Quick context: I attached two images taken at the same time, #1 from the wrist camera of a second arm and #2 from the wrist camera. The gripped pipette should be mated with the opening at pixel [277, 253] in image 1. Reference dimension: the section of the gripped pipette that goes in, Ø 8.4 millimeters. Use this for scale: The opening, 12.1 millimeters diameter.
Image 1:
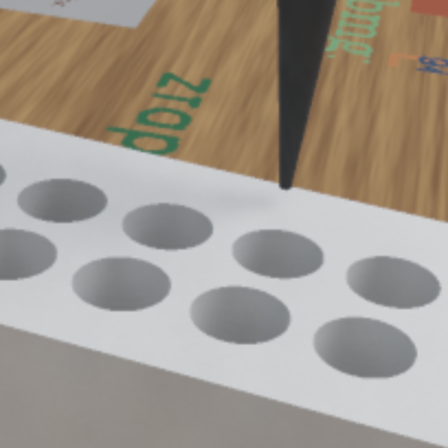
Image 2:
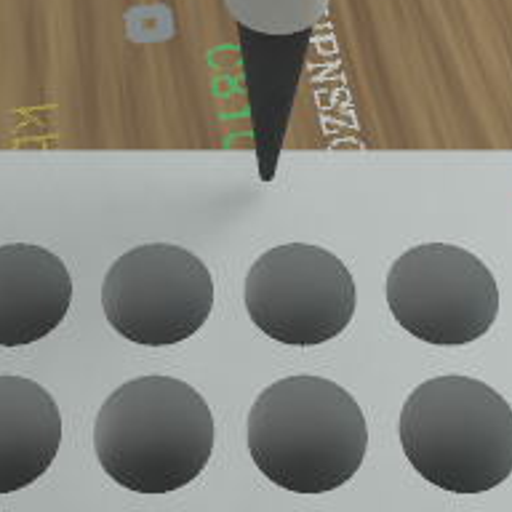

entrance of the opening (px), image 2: x=299, y=293
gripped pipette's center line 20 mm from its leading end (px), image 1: x=300, y=51
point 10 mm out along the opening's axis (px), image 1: x=285, y=184
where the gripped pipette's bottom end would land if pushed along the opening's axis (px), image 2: x=266, y=186
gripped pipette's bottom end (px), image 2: x=266, y=175
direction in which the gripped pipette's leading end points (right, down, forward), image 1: [-0.08, 0.87, 0.49]
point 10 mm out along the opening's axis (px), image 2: x=304, y=244
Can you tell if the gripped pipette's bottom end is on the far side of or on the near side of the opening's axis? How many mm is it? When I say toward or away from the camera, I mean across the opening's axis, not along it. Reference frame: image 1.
far side, 14 mm
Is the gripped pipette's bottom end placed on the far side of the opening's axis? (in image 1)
yes
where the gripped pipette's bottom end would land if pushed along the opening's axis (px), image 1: x=283, y=202
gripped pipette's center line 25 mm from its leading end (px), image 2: x=274, y=36
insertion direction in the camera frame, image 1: [-0.09, 0.87, 0.49]
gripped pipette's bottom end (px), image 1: x=285, y=187
